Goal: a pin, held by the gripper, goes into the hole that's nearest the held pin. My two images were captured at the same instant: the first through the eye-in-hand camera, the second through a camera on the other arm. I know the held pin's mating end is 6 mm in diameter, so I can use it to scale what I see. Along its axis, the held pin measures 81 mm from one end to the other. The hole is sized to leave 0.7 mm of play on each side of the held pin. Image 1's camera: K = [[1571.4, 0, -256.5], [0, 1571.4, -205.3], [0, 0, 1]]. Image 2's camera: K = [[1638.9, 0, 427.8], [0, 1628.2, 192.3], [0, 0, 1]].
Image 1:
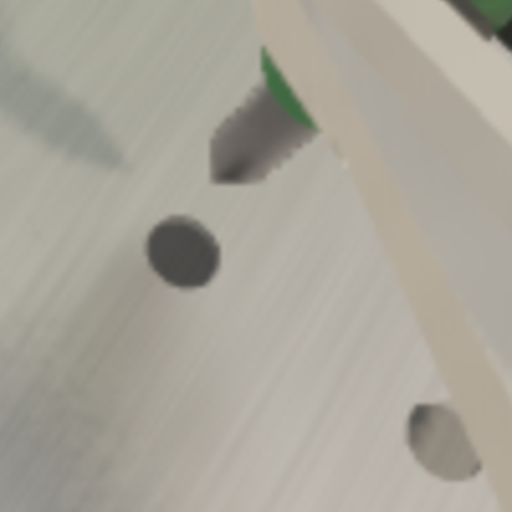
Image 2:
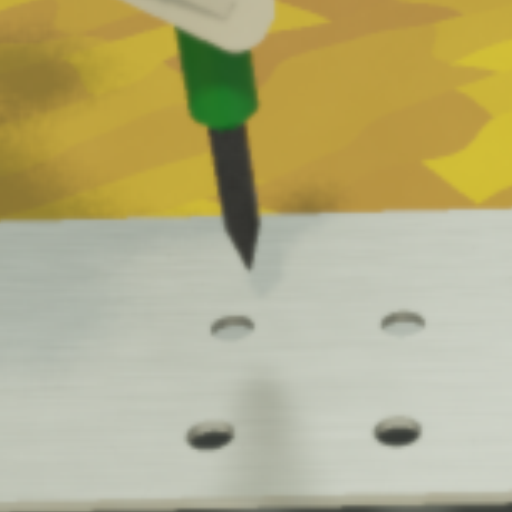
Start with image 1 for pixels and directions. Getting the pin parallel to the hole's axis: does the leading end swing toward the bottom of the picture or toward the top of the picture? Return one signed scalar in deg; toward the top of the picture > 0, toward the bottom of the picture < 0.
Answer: -3
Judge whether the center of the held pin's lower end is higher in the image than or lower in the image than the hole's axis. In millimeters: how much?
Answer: 4 mm higher
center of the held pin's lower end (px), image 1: (213, 178)
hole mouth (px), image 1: (183, 251)
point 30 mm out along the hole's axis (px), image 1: (269, 142)
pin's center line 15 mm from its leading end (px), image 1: (265, 130)
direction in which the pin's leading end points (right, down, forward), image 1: [-0.03, 0.49, 0.87]
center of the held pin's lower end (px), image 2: (249, 269)
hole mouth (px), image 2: (232, 327)
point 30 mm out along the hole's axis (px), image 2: (212, 167)
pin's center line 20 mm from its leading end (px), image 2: (232, 164)
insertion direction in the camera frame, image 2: [0.04, 0.86, 0.50]
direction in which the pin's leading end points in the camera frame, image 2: [0.06, 0.83, 0.56]
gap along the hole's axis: 10 mm
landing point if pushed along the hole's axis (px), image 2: (255, 321)
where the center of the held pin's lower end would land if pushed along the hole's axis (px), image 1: (187, 214)
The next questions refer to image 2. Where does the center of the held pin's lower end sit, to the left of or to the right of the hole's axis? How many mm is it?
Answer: 4 mm right
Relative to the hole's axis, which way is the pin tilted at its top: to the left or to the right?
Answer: left
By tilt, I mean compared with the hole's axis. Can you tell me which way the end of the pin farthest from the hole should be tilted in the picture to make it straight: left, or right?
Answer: Right
